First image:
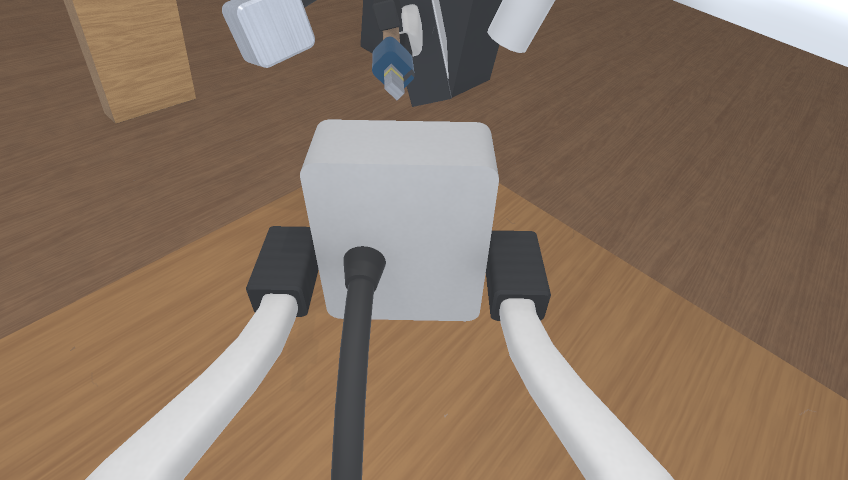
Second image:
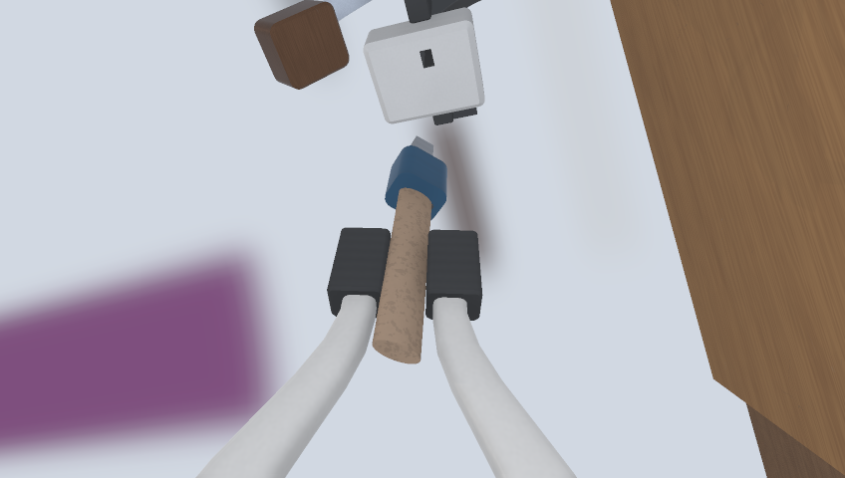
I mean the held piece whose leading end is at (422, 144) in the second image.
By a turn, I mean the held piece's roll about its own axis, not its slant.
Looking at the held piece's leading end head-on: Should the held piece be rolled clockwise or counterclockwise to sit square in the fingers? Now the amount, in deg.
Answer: 30° clockwise
